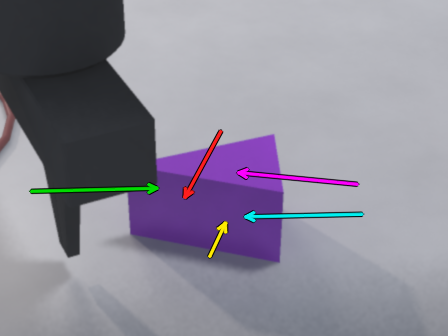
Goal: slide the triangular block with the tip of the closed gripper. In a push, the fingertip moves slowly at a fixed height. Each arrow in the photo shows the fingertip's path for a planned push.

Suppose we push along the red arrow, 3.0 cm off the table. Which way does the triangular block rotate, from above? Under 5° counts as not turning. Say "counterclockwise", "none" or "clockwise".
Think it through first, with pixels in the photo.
The push goes from (220, 131) to (185, 197).
In the photo, it goes mostly down.
The center of mass is at (227, 198). Projected to the push's height, it's at (227, 186).
The push's line passes left of the center of mass.
Pushing down, left of the center of mass, turns it counterclockwise.
Answer: counterclockwise
